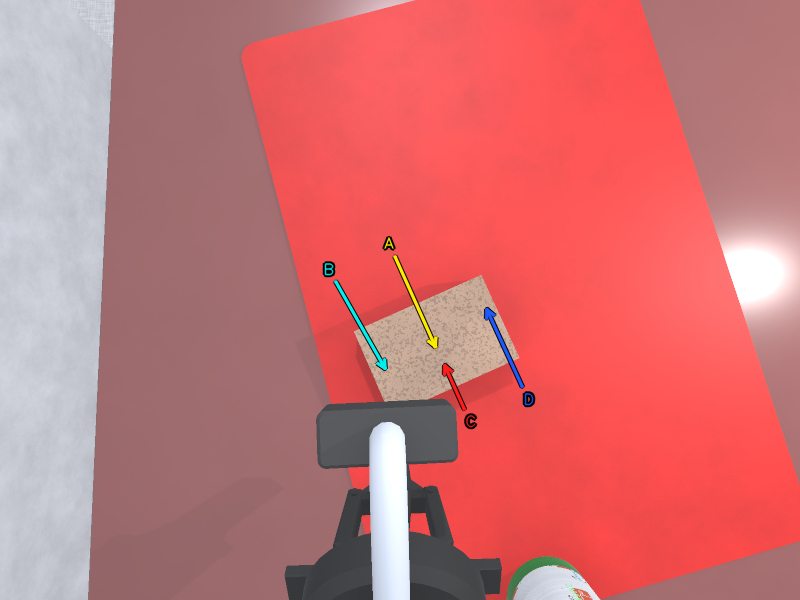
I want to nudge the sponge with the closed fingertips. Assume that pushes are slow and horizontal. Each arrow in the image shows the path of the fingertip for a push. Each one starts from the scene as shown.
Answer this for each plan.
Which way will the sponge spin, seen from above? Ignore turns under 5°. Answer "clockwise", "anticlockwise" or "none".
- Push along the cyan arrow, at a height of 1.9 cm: anticlockwise
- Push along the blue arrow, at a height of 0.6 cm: anticlockwise
